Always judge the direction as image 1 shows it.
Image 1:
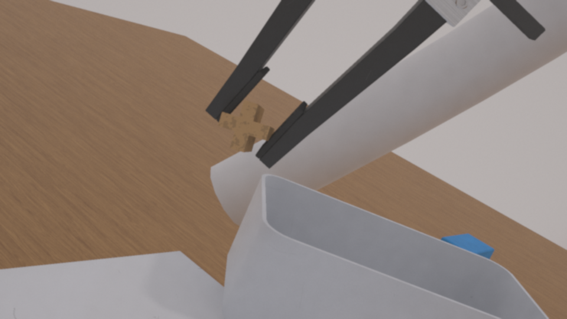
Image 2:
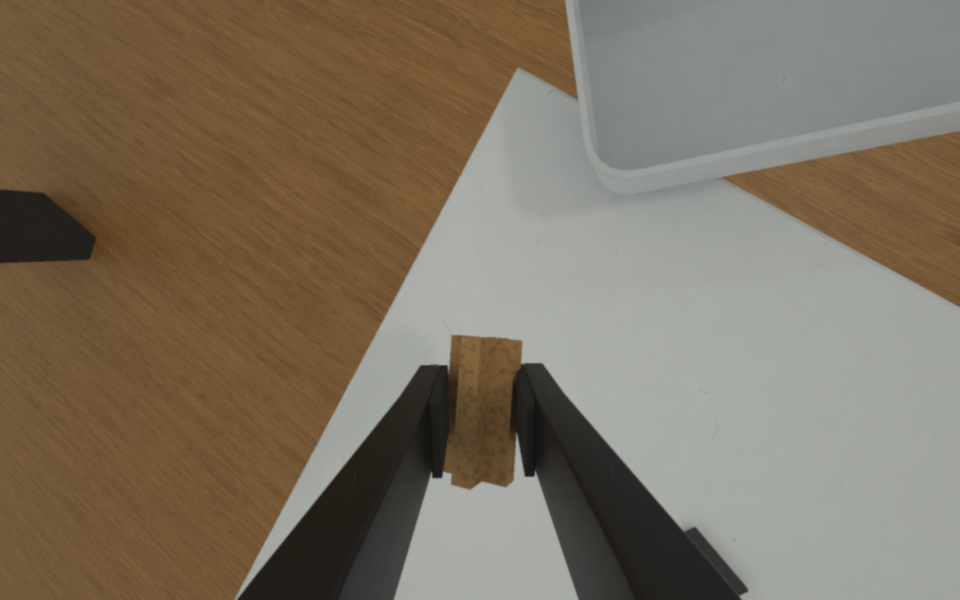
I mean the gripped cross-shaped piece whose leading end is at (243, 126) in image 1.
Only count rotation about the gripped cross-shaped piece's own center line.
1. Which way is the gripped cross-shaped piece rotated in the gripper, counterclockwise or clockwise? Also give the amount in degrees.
counterclockwise, 26°

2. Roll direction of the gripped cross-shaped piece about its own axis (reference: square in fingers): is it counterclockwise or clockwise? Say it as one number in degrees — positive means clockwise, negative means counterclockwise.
-26
